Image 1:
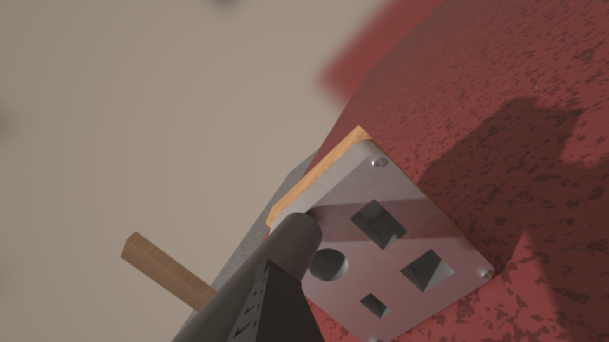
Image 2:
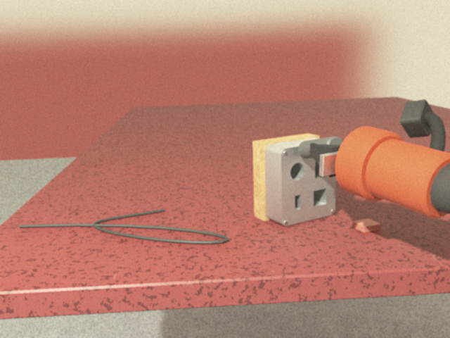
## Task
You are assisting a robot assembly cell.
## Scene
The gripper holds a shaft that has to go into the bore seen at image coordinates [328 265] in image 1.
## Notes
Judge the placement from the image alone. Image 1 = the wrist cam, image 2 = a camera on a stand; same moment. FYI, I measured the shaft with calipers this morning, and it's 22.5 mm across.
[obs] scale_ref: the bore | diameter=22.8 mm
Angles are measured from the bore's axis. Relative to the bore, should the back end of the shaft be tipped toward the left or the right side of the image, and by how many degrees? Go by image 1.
Toward the right side, 17 degrees

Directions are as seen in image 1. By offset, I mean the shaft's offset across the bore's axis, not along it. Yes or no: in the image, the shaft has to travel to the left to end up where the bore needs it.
No

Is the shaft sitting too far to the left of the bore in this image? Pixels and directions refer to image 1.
Yes

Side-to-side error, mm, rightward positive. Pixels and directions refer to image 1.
-14.0 mm

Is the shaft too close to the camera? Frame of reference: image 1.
Yes.
